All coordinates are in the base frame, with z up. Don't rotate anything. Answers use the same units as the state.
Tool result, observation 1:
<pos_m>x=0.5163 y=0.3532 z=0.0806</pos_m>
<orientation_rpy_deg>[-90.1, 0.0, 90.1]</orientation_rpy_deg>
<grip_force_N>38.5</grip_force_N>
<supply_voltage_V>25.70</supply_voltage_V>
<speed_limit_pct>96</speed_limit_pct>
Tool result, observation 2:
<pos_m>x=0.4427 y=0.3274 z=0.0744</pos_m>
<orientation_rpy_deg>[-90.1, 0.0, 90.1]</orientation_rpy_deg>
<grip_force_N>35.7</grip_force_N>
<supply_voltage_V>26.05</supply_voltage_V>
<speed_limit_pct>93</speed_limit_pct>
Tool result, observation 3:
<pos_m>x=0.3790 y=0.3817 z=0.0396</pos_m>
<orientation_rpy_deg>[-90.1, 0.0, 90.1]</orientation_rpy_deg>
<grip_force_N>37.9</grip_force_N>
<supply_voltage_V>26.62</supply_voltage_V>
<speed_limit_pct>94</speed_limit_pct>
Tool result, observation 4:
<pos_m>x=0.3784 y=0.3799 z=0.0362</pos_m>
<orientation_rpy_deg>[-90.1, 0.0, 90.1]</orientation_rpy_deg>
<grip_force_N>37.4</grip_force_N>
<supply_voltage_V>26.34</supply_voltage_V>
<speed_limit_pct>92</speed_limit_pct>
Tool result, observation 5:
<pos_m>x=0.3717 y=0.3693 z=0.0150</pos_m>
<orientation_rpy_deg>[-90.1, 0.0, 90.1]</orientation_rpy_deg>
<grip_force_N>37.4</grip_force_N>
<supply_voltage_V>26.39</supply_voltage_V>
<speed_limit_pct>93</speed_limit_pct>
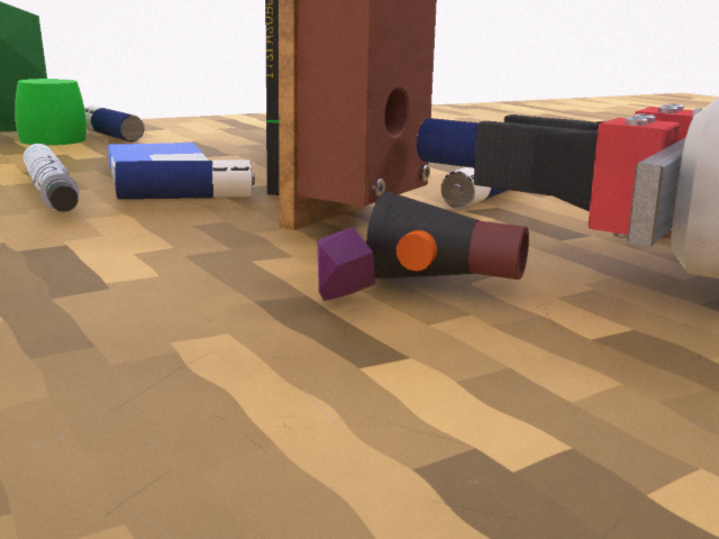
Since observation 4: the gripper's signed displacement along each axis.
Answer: x=-0.0067 y=-0.0106 z=-0.0212
